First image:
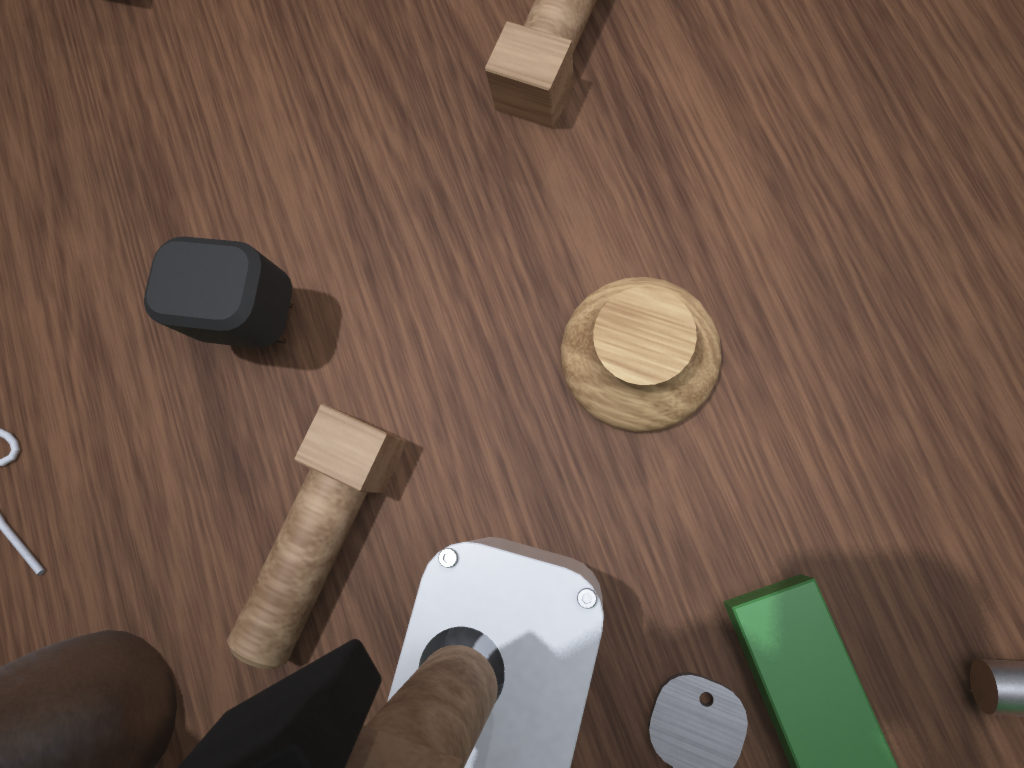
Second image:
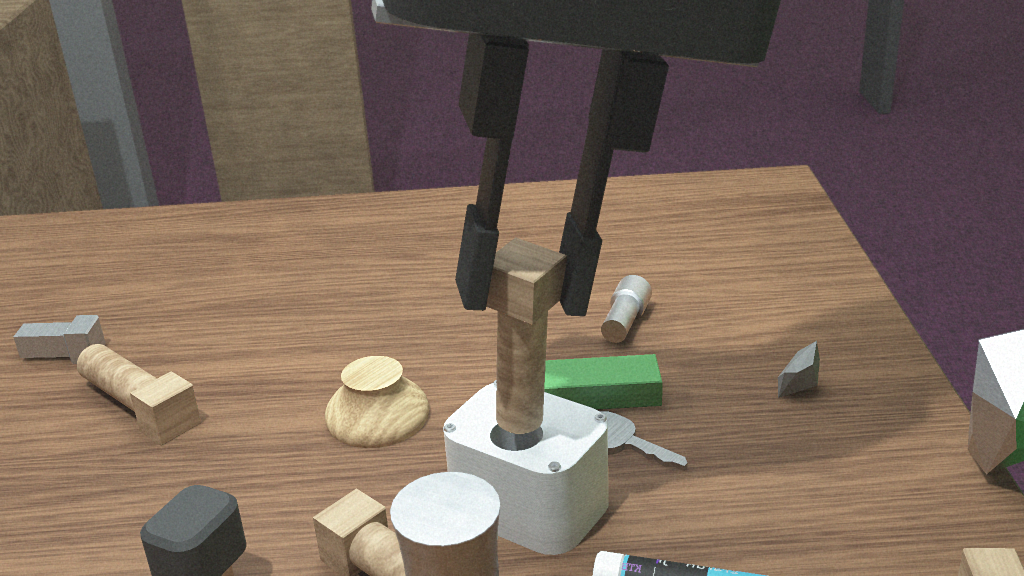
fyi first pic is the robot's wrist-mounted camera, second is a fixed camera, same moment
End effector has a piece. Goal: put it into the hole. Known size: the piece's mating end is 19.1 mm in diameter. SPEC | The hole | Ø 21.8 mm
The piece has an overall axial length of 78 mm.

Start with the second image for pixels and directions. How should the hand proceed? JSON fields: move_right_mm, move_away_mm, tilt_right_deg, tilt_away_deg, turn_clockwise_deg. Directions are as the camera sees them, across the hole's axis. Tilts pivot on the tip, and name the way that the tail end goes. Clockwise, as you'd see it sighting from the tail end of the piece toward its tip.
{"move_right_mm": -1.4, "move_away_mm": -0.3, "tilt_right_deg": -4, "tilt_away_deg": 3, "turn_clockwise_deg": 0}
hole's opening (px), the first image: [461, 672]
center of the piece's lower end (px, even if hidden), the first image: [459, 683]
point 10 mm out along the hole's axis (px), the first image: [453, 682]
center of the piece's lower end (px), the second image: [519, 421]
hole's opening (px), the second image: [516, 434]
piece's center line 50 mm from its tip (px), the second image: [522, 320]
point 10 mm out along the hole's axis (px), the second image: [515, 414]
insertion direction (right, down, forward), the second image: [0.05, 0.87, 0.50]
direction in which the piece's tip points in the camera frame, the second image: [-0.02, 0.84, 0.55]
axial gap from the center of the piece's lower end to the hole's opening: 5.9 mm
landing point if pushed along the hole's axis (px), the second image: [520, 433]
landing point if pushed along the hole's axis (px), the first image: [464, 678]
